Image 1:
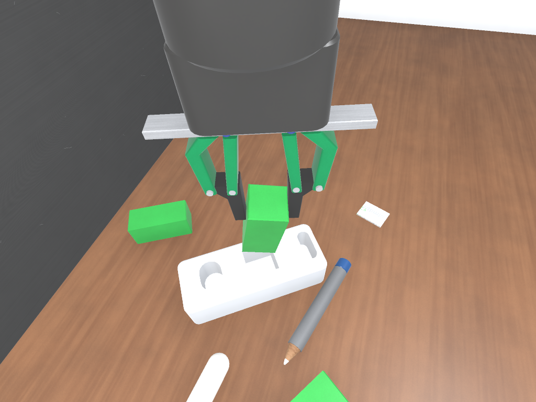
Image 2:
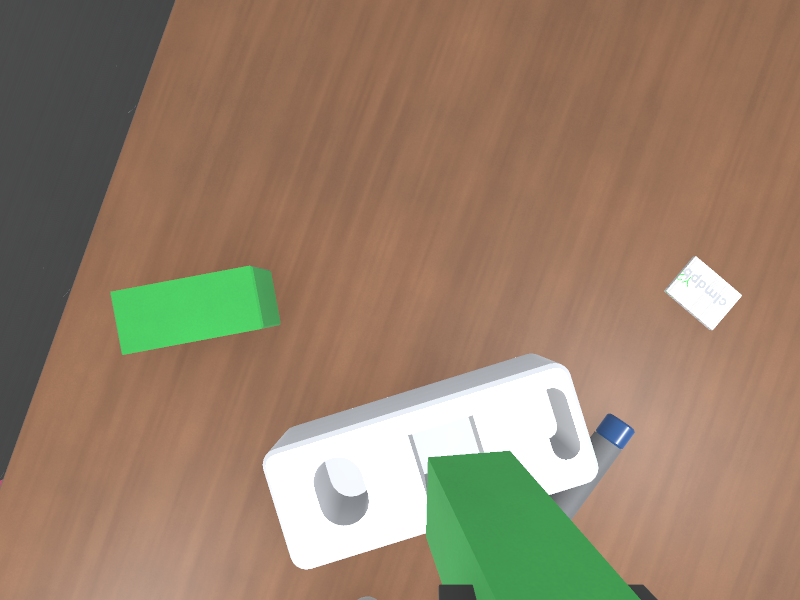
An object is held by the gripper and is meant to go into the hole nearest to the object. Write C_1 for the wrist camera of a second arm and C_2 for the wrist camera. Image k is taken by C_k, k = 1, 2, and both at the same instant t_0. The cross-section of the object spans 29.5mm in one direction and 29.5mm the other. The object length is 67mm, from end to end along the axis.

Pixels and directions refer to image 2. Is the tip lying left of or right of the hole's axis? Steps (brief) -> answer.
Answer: Tip at (467, 492), hole at (450, 457)
Gap along the axis ≈ 39.3 mm
Pushed straight in, it lands at (453, 451)
Its miss has a component of 4.5 px right
Scale that way ≈ 2.26 px/mm
Offset = 4.5 / 2.26 = 2.0 mm
So: right
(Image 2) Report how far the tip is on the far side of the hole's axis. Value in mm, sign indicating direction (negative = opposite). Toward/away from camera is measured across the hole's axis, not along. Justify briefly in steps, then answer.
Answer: Image 2: tip at (467, 492), hole at (450, 457)
Image 1: tip at (258, 237), hole at (260, 259)
Let g be the gap along the axis, d the offset away from image 2's camera, and s the offset to the right in image 2
s ≈ 2.0 mm
In image 2 it looks 12.3 mm out along the axis: 0.37 g + 0.93 d - 0.01 s = 12.3
In image 1 it looks 20.1 mm out along the axis: 0.45 g - 0.87 d + 0.17 s = 20.1
Solving: g = 39.3 mm, d = -2.4 mm
So: -2.4
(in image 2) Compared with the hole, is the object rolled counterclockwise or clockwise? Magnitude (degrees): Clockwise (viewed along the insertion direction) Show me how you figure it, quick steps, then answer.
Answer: Across its tip, its midline runs from (428, 495) to (504, 488)
Matched to the hole, that would run from (430, 506) to (503, 477)
So it's rolled about 17° clockwise
So: clockwise, 17°
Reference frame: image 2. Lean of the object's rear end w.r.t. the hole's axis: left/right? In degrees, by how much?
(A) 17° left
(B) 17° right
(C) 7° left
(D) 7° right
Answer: D
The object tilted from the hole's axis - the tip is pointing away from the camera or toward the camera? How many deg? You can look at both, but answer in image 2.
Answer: toward, 11°
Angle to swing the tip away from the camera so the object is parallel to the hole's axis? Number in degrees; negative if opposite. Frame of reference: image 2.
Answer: +11
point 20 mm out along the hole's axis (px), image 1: (258, 250)
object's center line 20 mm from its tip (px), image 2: (489, 530)
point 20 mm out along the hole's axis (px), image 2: (456, 476)
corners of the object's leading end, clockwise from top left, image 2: (429, 458), (506, 452), (502, 523), (427, 532)
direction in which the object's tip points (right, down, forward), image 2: [-0.18, -0.14, 0.97]
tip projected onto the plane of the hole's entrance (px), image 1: (261, 257)
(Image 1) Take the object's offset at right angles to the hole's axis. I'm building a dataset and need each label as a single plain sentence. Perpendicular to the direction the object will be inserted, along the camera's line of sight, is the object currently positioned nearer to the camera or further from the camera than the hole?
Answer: It is positioned further from the camera.
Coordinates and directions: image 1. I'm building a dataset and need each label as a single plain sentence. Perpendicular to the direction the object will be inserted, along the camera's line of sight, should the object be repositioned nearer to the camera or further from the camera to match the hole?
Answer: It should be repositioned nearer to the camera.
